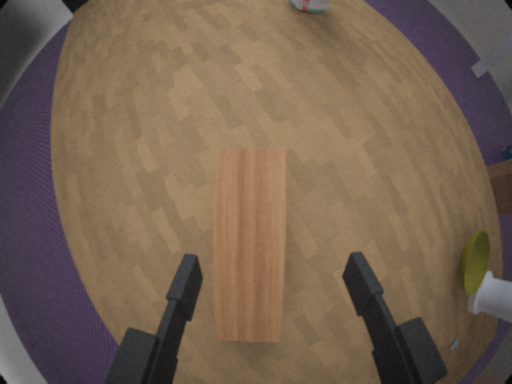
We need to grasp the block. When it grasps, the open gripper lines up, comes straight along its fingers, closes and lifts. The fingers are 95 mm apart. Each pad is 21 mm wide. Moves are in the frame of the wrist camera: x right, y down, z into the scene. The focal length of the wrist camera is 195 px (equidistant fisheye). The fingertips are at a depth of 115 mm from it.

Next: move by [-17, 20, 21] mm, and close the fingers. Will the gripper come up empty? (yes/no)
yes

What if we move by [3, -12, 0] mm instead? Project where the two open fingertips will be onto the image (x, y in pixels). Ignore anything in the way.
[204, 250] and [351, 247]

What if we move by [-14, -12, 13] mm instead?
[186, 243] and [322, 244]
